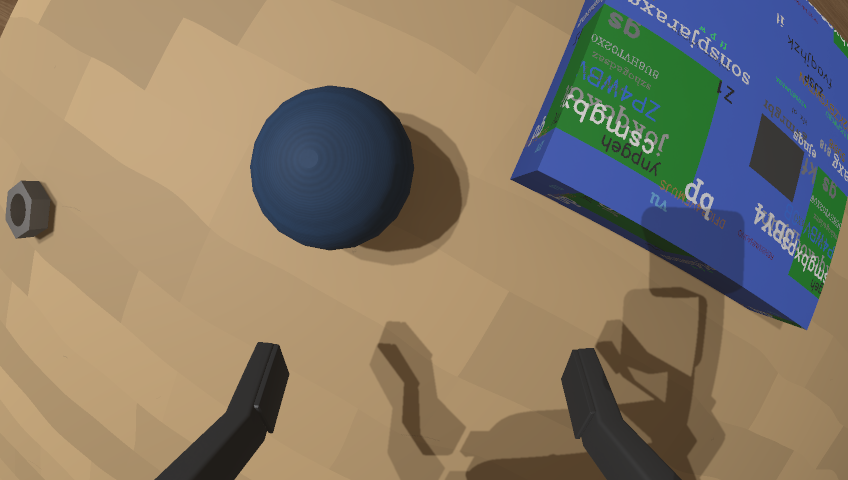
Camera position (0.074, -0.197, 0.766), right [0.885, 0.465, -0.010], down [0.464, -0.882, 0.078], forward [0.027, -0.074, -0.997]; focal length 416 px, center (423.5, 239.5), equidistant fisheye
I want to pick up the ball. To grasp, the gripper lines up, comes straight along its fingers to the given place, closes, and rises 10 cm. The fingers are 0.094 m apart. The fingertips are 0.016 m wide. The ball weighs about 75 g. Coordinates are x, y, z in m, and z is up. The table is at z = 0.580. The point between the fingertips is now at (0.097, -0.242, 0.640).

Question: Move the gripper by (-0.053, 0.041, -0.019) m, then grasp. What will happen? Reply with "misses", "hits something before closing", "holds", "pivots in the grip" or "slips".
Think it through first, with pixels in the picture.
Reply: Open fingertips: (227, 180) and (479, 179)
Their height above the table: 0.041 m
Way in: clear.
The fingers overlap it by 0.020 m from their tips.
Width at the pads: 0.056 m
Once gripped, the pads press on it about 20° from head-on.
Weight: about 75 g
Center of mass: (332, 167)
The pads can hold that.
Answer: holds

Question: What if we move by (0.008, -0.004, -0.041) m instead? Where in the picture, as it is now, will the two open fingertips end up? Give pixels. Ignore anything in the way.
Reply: (328, 342) and (547, 345)

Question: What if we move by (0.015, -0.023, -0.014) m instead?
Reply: (309, 412) and (553, 416)

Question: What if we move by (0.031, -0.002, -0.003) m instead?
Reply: (364, 403) and (624, 396)

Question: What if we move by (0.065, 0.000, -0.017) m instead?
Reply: (453, 419) and (668, 403)

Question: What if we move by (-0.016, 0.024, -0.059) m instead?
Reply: (318, 254) and (524, 258)

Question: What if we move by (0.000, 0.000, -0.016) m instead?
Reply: (298, 344) and (552, 349)

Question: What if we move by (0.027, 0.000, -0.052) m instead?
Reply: (374, 347) and (576, 346)

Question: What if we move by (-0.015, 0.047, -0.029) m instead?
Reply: (324, 212) and (568, 216)
